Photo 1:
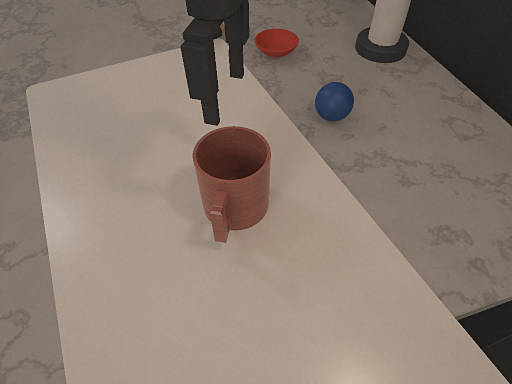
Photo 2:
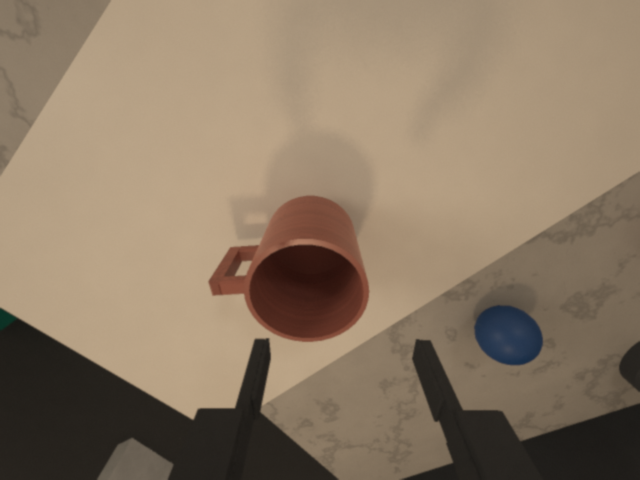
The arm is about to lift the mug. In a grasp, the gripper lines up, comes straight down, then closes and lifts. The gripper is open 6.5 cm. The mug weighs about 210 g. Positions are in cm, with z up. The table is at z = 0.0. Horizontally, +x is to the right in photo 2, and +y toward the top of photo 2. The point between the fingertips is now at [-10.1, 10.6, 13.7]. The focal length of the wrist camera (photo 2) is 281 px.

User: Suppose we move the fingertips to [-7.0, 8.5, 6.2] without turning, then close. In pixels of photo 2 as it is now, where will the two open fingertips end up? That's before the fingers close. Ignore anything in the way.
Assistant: [332, 289] and [421, 290]

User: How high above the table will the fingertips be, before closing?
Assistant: 6.2 cm

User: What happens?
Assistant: It's held firmly, and lifts cleanly.

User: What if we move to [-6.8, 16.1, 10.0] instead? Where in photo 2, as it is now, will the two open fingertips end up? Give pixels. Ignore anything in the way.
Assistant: [341, 207] and [474, 208]

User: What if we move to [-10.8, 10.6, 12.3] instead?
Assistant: [261, 325] and [391, 326]

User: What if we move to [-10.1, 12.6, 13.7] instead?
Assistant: [267, 313] and [419, 314]

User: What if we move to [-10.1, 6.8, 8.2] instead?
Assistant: [287, 326] and [381, 327]

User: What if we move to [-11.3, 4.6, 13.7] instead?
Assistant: [256, 429] and [374, 430]

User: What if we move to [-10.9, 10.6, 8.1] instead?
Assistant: [273, 278] and [375, 279]

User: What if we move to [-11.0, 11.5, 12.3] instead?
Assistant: [256, 311] and [389, 312]

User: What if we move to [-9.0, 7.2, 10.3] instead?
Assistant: [301, 345] and [406, 346]
